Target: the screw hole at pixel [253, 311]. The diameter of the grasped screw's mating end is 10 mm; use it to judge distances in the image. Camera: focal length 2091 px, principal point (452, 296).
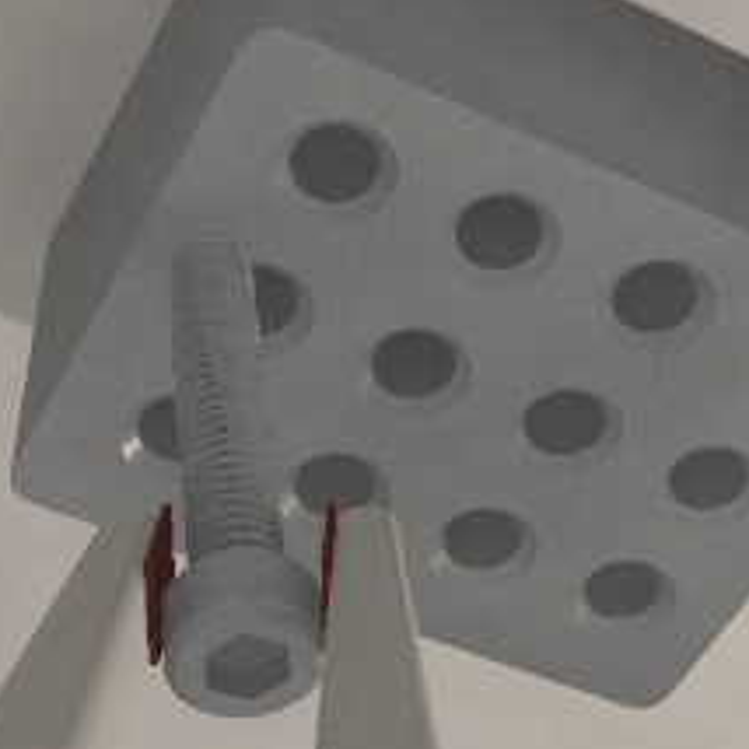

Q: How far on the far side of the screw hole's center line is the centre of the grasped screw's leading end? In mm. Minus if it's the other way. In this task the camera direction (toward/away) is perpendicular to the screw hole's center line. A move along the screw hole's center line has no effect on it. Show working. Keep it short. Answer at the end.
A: Leading end at (209, 268), screw hole at (253, 311)
Gap along the axis ≈ 2.8 mm
Pushed straight in, it lands at (209, 255)
Its miss has a component of 55.3 px to the near side
Scale that way ≈ 6.8 px/mm
Offset = 55.3 / 6.8 = 8.1 mm
Answer: -8.1

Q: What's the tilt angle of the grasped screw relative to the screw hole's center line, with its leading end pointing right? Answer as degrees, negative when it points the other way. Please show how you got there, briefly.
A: Leading end at (209, 268)
50 mm back along its center line: (236, 555)
If it were straight, that would be at (194, 558)
The difference has a component of 42.6 px right
At about 10.22 px/mm, that's 42.6 / 10.22 = 4.2 mm
Its tail end leans asin(4.2 / 50) = 5° that way, so its leading end points left
Answer: -5

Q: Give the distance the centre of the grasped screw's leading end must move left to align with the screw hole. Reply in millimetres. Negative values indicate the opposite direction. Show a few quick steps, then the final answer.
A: Leading end at (209, 268), screw hole at (253, 311)
Gap along the axis ≈ 2.8 mm
Pushed straight in, it lands at (209, 255)
Its miss has a component of 45.5 px left
Scale that way ≈ 8.37 px/mm
Offset = 45.5 / 8.37 = 5.4 mm
Answer: -5.4
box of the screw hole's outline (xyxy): [208, 275, 297, 347]
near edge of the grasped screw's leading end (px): (210, 234)
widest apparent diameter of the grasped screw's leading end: 82 px
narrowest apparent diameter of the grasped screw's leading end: 67 px
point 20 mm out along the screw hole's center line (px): (251, 415)
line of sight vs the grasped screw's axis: 35°
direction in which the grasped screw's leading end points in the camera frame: [-0.15, -0.58, 0.80]
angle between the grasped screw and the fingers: 22°
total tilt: 5°
